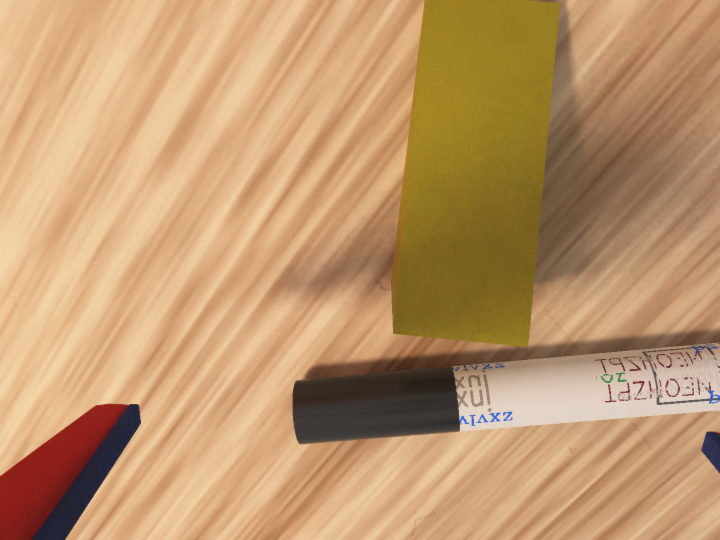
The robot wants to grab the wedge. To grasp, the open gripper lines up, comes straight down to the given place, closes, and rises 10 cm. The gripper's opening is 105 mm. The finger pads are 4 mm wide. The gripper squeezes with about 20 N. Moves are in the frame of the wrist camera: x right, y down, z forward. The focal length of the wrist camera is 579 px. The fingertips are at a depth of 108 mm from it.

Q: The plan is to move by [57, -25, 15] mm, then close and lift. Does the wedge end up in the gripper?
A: No.

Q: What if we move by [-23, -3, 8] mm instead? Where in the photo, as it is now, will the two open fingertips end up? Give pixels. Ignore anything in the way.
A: [42, 390] and [565, 415]
